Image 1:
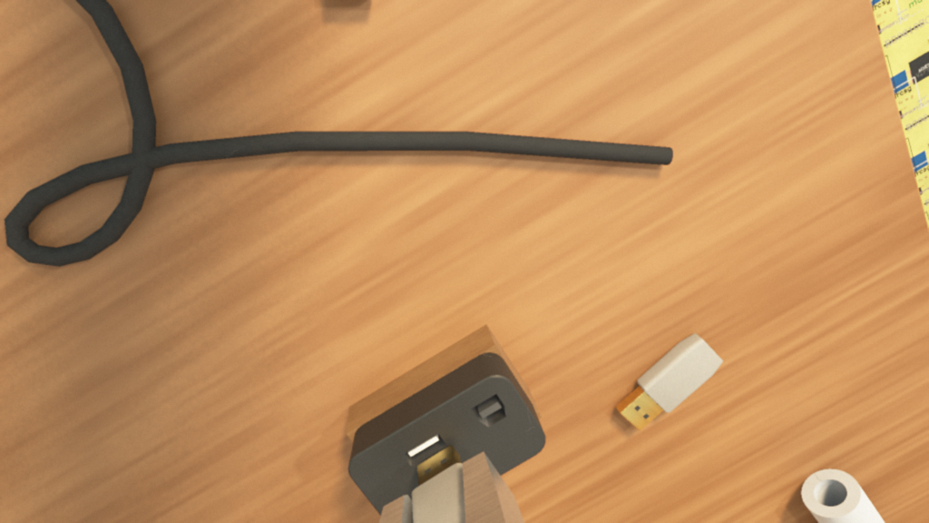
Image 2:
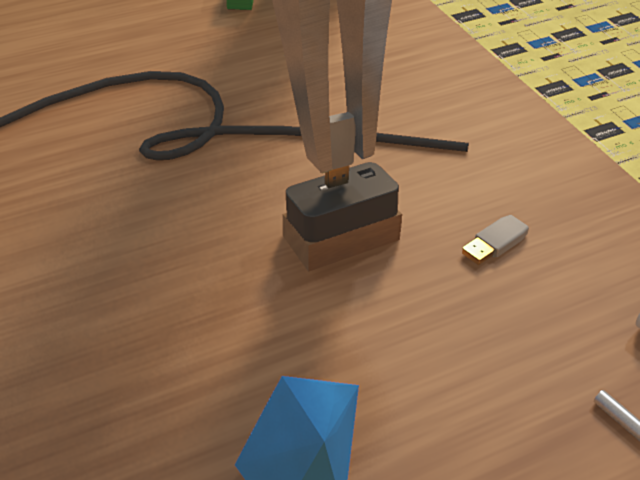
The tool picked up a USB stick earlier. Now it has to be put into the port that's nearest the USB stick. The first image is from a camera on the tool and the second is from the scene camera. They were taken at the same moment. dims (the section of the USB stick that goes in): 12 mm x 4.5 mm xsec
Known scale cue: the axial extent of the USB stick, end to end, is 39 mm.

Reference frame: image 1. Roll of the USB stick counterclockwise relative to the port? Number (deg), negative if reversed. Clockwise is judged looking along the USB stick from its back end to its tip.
0
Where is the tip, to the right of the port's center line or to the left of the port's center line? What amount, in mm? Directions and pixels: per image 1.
3.7 mm right
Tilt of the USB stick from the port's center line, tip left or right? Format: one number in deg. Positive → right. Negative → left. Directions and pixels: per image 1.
-3
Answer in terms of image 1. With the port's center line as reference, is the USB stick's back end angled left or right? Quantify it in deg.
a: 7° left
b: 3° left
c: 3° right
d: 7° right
c
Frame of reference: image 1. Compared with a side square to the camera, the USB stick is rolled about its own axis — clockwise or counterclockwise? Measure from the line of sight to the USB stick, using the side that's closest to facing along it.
counterclockwise
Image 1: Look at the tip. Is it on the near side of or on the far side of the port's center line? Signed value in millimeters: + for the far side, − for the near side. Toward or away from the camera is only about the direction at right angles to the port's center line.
2.2
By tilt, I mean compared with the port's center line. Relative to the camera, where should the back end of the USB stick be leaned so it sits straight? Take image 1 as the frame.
Away from the camera
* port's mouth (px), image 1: (425, 450)
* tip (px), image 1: (438, 460)
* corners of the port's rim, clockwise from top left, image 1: (402, 454), (438, 433), (447, 445), (411, 466)
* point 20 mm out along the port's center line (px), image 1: (426, 494)
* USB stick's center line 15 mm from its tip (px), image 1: (442, 492)
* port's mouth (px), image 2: (329, 185)
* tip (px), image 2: (336, 183)
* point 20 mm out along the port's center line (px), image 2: (329, 152)
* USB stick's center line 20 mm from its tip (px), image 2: (338, 150)
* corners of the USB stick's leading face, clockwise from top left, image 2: (324, 184), (344, 179), (348, 183), (328, 188)
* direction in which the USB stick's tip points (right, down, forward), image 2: [-0.03, 0.80, 0.60]
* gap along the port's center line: 2.3 mm
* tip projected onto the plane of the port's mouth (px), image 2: (336, 187)
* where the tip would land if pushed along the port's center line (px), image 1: (437, 455)
